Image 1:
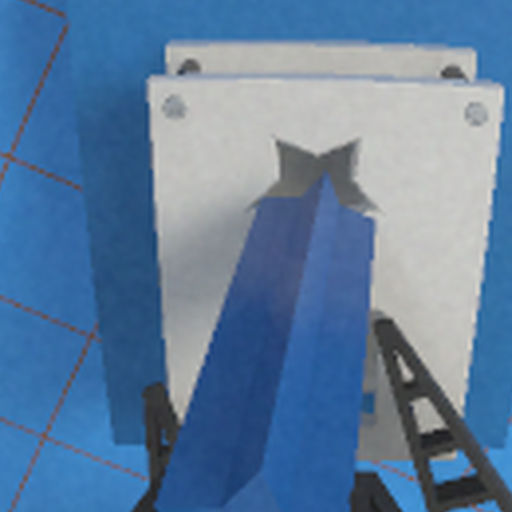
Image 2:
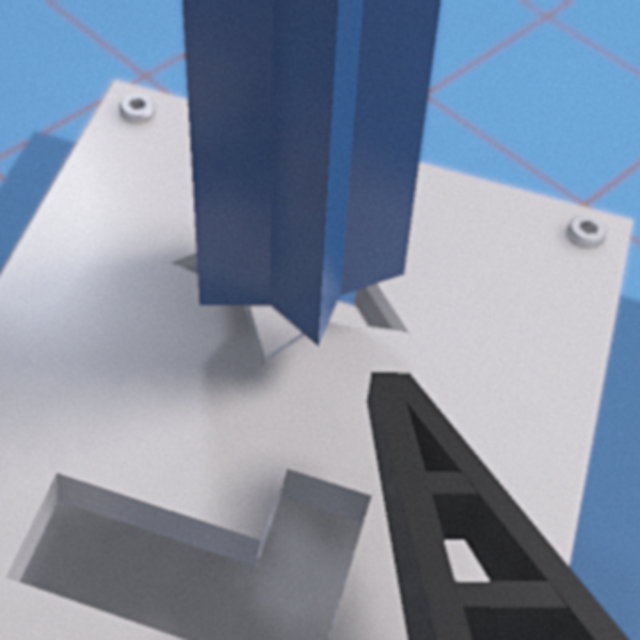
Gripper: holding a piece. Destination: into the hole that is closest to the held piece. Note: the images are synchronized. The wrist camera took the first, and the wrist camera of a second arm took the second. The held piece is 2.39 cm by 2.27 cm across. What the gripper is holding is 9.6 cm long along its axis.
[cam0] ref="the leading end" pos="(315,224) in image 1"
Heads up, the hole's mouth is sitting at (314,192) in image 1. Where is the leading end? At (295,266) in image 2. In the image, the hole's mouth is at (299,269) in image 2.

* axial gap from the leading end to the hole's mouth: 5.8 mm
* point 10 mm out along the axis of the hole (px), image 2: (310,210)
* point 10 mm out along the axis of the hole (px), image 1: (315,210)
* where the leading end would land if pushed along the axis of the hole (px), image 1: (314,213)
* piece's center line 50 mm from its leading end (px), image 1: (288,351)

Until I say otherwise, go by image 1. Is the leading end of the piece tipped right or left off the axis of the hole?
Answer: right

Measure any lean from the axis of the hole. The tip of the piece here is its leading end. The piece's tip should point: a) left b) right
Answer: a
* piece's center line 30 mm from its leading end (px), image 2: (302,48)

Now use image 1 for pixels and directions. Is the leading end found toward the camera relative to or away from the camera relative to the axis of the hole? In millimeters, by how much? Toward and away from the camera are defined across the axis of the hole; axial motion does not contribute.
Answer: away, 5.1 mm

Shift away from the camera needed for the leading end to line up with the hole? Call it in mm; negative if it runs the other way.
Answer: -5.1
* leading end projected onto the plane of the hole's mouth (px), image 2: (288,298)

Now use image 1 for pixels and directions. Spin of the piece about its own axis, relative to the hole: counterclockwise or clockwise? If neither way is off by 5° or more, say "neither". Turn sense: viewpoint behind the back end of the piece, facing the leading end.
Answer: counterclockwise

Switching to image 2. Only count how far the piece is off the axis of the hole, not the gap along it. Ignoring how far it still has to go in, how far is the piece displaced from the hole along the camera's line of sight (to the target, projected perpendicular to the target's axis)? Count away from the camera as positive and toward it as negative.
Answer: -5.0 mm
